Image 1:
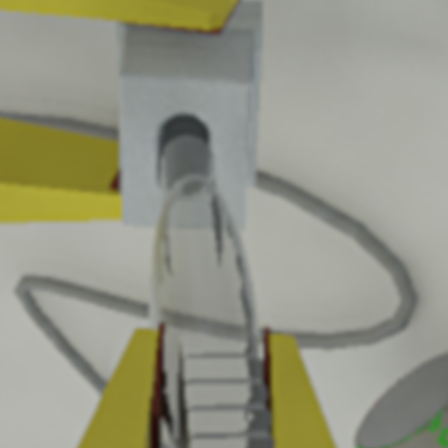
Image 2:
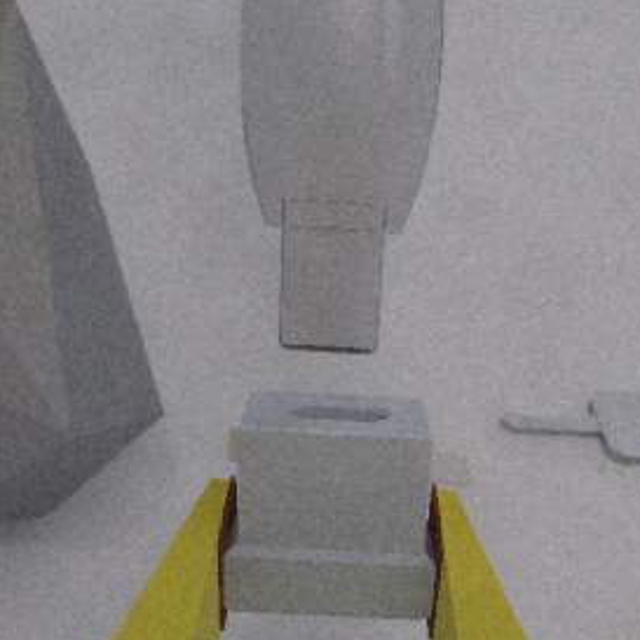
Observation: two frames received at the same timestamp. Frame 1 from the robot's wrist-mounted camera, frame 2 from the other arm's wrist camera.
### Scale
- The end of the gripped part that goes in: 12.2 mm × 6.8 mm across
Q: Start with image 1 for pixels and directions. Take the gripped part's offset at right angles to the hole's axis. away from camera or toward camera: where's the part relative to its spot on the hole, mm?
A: toward camera, 1.5 mm
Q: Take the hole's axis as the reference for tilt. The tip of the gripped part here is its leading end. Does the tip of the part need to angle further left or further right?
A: Further right
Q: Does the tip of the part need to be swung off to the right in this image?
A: Yes.
